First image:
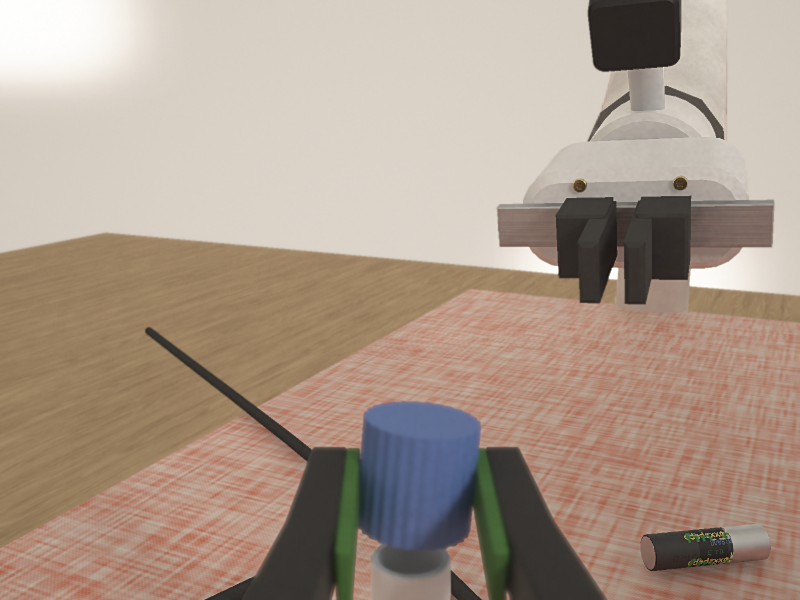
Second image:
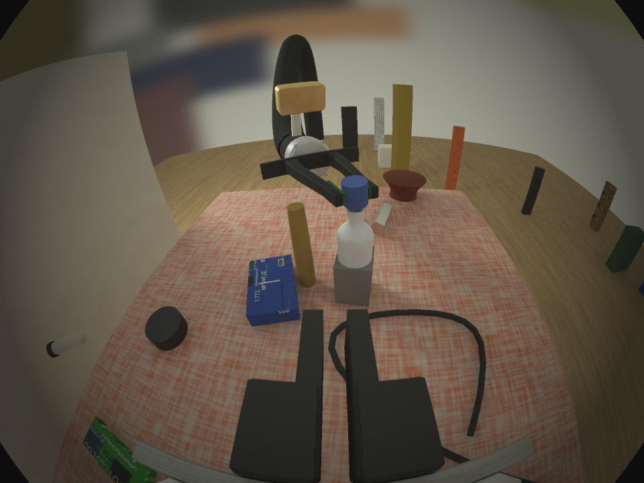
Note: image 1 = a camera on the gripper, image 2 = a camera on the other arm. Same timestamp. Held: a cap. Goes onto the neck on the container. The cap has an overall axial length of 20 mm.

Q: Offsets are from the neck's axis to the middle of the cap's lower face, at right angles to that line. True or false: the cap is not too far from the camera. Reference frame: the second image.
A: True
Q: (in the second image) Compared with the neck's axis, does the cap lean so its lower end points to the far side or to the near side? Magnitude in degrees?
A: 5° to the far side
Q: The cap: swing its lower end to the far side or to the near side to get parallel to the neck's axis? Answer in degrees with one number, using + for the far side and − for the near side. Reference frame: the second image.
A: -5
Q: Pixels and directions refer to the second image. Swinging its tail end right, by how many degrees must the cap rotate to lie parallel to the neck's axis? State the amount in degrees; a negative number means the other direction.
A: 3
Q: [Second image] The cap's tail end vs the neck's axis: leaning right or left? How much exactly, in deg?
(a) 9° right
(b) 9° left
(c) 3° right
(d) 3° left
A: d
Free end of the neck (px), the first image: (410, 556)
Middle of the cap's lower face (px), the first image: (412, 523)
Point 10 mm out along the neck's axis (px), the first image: (411, 506)
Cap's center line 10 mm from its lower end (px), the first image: (417, 471)
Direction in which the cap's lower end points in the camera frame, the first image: [-0.08, 0.98, 0.18]
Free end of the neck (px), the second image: (355, 208)
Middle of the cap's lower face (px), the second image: (355, 202)
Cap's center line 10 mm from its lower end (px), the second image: (354, 192)
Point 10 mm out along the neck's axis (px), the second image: (355, 197)
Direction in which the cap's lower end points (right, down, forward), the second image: [0.13, 0.73, 0.66]
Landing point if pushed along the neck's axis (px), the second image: (355, 209)
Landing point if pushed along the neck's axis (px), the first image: (412, 553)
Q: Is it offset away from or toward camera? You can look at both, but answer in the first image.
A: Away
